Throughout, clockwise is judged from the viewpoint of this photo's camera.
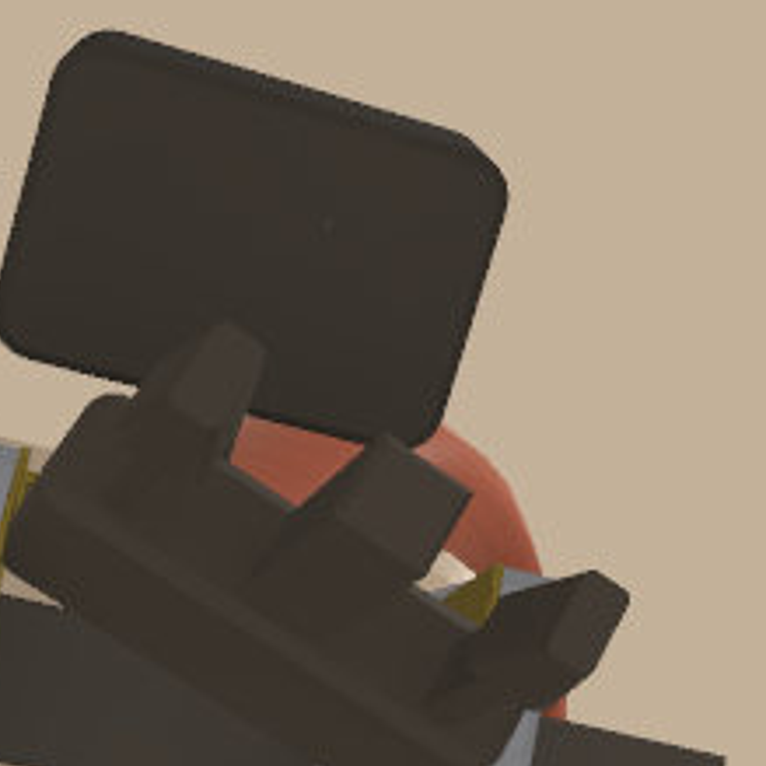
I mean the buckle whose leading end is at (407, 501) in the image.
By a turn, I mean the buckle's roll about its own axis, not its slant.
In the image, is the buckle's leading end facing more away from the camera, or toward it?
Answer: toward

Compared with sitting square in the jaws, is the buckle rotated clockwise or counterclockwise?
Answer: clockwise
